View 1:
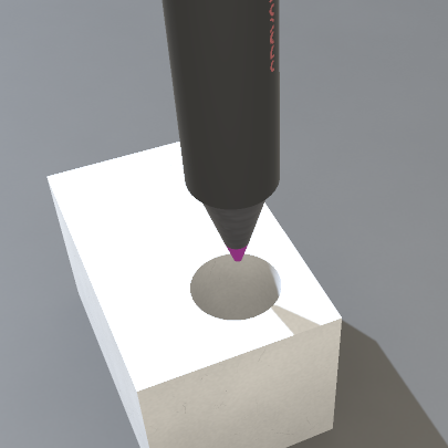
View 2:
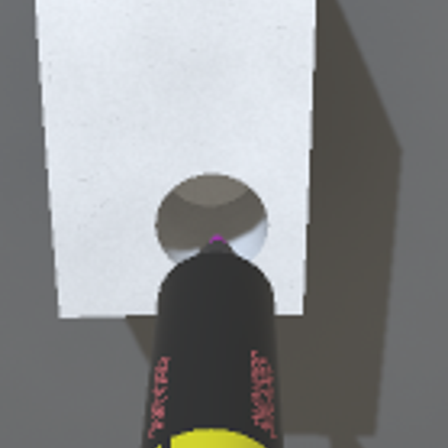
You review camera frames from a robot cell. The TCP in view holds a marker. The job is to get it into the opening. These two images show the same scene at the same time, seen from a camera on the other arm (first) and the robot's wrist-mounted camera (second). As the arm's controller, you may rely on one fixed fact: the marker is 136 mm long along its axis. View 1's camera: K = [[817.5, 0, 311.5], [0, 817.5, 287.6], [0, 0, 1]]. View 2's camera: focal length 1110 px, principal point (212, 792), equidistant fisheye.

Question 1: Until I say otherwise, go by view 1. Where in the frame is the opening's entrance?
(236, 285)
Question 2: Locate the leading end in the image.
(237, 258)
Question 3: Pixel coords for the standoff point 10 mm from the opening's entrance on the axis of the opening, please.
(233, 250)
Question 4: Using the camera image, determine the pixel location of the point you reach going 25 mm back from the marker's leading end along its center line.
(231, 162)
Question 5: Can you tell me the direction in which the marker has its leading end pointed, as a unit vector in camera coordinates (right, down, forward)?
[-0.03, 0.63, 0.77]
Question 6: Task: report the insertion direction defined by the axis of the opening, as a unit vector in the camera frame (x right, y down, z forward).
[-0.03, 0.68, 0.74]
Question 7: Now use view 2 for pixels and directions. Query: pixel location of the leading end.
(217, 240)
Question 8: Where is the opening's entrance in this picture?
(211, 225)
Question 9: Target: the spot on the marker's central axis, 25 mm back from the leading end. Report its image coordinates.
(215, 313)
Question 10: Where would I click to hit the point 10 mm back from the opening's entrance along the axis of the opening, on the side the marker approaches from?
(212, 248)
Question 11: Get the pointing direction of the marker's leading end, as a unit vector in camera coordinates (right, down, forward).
[0.01, -0.80, 0.60]
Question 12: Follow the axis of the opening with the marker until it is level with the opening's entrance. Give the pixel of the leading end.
(216, 224)
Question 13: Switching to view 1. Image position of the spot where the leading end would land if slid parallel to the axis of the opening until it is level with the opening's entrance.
(239, 283)
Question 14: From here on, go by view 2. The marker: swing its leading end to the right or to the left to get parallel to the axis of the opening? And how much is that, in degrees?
1.6° left
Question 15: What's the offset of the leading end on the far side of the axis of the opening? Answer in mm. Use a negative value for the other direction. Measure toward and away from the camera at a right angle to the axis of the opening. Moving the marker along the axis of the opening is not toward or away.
-0.2
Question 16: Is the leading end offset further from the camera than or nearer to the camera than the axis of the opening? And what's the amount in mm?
0.2 mm nearer
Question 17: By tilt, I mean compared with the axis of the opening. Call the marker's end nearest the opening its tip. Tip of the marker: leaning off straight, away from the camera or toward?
Toward
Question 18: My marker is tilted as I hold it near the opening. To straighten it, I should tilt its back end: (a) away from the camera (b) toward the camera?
b
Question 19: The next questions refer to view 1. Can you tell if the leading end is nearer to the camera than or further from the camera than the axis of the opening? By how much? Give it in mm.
0.5 mm further
